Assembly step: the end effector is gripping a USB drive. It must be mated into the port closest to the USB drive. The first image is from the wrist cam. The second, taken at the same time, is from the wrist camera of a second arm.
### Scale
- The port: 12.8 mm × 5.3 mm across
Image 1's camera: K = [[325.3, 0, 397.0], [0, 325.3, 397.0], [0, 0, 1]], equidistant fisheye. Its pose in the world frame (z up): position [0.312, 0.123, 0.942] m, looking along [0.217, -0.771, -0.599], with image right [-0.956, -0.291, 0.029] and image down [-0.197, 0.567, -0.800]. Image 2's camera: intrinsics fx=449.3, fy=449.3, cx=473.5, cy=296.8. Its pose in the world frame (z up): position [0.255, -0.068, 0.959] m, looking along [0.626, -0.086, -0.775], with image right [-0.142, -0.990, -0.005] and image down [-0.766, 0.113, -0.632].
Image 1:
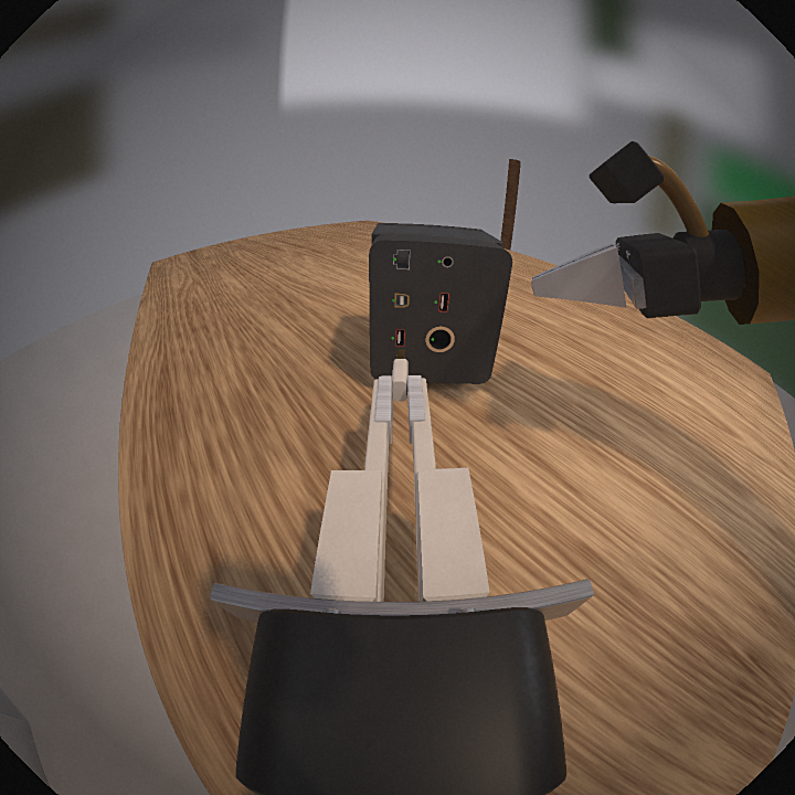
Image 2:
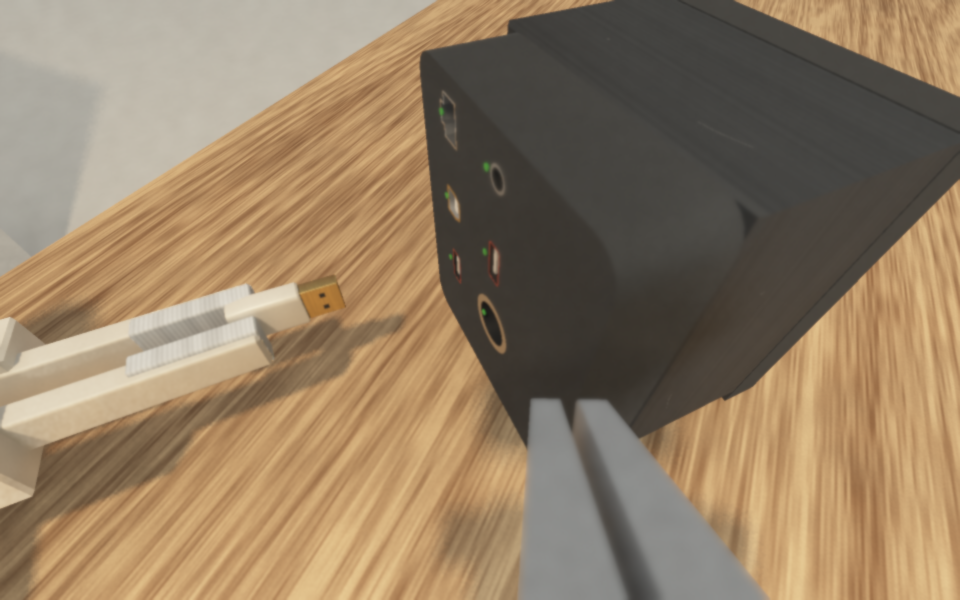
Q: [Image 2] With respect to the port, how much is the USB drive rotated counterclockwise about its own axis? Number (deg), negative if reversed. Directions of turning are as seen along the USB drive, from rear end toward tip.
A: 4

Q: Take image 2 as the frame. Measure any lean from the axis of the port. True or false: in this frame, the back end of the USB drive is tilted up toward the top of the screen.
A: True

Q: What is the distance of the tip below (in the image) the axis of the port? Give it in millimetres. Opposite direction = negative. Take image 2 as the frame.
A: -4.7

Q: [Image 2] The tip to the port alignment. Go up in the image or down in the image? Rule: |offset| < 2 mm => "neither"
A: Down

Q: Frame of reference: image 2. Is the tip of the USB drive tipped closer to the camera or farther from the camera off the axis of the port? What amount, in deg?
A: Closer, 1°

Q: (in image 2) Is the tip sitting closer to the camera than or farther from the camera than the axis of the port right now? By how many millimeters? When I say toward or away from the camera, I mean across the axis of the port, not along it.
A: Closer, 5.7 mm

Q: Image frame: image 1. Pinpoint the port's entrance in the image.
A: x=400, y=338

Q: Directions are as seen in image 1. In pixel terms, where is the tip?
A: x=401, y=358

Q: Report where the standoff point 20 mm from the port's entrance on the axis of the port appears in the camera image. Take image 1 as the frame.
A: x=400, y=351

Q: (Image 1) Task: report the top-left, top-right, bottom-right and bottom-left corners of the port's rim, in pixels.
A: x=396, y=330, x=404, y=330, x=403, y=346, x=396, y=346

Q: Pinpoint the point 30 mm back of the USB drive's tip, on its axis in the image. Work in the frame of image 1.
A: x=399, y=387

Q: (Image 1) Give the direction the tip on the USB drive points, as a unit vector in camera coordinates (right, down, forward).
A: [0.04, -0.60, 0.80]

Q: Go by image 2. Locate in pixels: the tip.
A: x=340, y=291

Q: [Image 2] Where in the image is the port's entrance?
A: x=457, y=266

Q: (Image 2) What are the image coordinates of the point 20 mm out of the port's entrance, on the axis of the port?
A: x=405, y=284

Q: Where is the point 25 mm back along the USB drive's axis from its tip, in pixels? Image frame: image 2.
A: x=261, y=314

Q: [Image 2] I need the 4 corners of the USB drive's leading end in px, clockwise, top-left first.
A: x=334, y=273, x=343, y=298, x=346, y=307, x=337, y=282

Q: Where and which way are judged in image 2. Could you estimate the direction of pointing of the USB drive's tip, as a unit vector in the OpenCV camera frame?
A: [0.92, -0.30, 0.24]

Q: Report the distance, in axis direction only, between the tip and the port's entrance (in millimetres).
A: 41.6 mm

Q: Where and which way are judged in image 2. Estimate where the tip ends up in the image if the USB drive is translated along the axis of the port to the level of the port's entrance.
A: x=456, y=252

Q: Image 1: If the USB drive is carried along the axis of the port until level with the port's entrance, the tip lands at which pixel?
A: x=401, y=328
